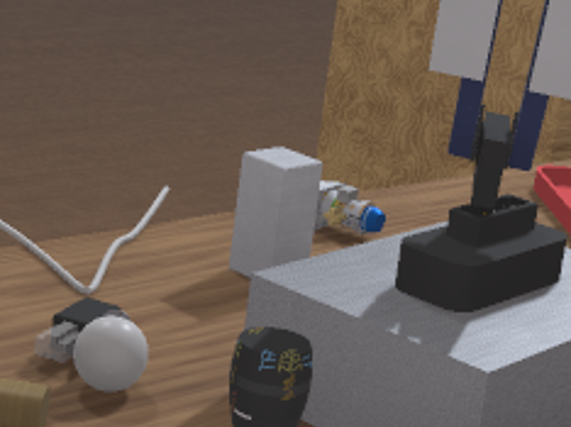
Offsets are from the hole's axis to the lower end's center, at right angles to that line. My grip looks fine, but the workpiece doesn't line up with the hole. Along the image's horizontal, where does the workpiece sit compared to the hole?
To the left of it.
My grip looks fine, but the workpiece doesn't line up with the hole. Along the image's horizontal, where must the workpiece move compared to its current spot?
To the right of it.
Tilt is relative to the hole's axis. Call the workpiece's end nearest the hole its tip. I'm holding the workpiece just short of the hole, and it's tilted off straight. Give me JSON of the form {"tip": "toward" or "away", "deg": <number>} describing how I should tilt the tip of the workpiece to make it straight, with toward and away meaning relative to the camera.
{"tip": "toward", "deg": 3}
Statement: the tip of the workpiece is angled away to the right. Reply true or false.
false
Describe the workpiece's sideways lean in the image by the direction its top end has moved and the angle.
Right, 3°
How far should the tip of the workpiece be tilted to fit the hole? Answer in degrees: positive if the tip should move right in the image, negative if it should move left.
+3°
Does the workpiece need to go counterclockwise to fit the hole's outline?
No
